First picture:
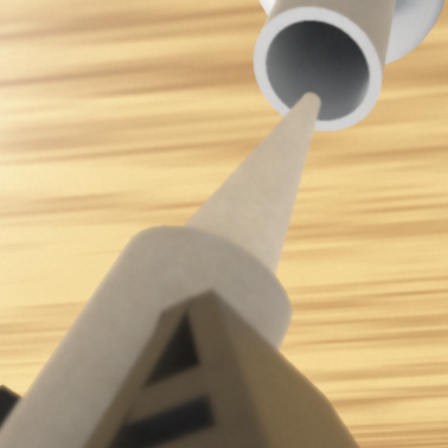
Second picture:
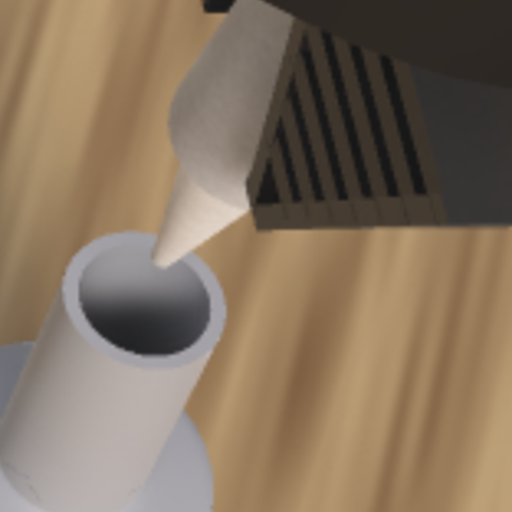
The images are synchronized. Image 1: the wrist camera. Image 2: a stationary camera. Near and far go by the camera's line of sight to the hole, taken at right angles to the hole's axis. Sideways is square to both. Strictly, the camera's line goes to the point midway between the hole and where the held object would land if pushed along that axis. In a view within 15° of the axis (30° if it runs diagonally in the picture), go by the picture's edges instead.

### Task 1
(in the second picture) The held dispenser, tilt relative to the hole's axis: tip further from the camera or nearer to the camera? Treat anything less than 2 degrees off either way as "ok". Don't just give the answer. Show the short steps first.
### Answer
Tip at (162, 257)
30 mm back along its center line: (254, 134)
If it were straight, that would be at (247, 78)
The difference has a component of 44.6 px nearer to the camera
At about 8.96 px/mm, that's 44.6 / 8.96 = 5.0 mm
Its rear end leans asin(5.0 / 30) = 10° that way, so its tip points further from the camera
Final answer: Further
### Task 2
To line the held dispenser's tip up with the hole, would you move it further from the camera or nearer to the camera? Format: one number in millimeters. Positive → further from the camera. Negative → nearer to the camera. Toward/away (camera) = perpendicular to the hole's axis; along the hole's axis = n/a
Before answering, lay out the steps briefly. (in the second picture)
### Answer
The second picture: tip at (162, 257), hole at (144, 299)
The first picture: tip at (311, 100), hole at (318, 73)
Let g be the gap along the axis, d the offset away from the second picture's camera, and s the offset to the right in the second picture
s ≈ -0.2 mm
In the second picture it looks 4.4 mm out along the axis: 0.57 g + 0.82 d = 4.4
In the first picture it looks 3.1 mm out along the axis: 0.46 g - 0.32 d + 0.83 s = 3.1
Solving: g = 7.3 mm, d = 0.3 mm
Final answer: -0.3
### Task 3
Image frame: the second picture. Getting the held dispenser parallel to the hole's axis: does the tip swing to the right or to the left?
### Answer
Right
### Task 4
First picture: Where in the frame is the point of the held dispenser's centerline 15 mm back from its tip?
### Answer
(267, 182)
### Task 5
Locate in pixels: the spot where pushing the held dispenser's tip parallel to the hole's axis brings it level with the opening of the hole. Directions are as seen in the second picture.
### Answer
(143, 296)
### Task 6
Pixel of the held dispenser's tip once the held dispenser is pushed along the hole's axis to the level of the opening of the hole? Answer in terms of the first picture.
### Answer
(320, 71)
